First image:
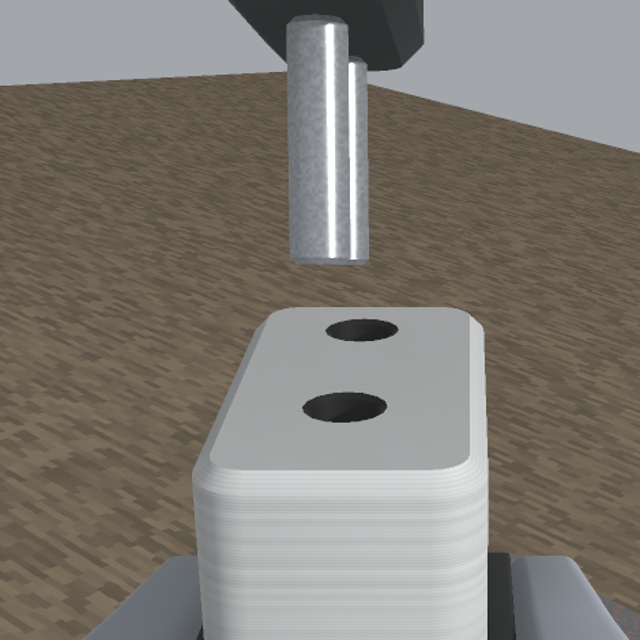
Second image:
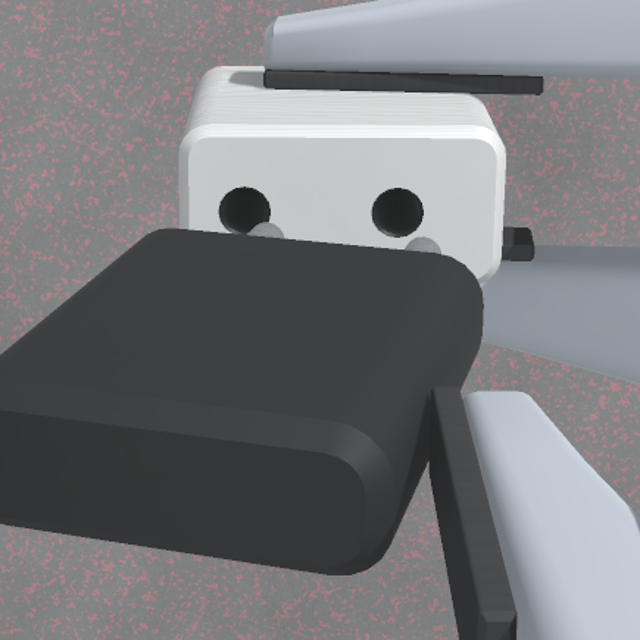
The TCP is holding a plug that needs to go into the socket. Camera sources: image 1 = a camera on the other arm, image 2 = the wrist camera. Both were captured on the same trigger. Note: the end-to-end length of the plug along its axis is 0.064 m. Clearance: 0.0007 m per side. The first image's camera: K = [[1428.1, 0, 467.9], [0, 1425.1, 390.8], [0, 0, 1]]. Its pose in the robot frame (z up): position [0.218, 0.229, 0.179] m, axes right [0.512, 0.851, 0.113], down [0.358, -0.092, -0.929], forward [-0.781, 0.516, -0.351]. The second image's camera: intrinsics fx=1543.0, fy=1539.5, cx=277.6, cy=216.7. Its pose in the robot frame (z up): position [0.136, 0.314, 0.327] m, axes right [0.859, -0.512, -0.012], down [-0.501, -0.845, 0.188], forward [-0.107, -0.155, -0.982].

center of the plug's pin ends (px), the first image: [332, 264]
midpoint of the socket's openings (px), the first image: [354, 365]
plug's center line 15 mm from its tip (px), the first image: [330, 72]
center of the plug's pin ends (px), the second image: [345, 245]
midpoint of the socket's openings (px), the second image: [321, 212]
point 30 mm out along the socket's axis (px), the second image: [324, 295]
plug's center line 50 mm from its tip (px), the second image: [207, 416]
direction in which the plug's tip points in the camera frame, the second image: [0.29, -0.29, 0.91]
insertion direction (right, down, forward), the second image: [0.01, -0.30, 0.95]
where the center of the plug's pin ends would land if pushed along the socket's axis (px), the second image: [343, 221]
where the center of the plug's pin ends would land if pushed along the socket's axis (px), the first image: [336, 377]
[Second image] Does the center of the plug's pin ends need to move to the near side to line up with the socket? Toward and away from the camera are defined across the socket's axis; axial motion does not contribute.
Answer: yes
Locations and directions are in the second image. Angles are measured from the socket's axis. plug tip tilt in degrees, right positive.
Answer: 16
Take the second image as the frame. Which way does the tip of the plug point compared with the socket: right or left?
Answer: Right
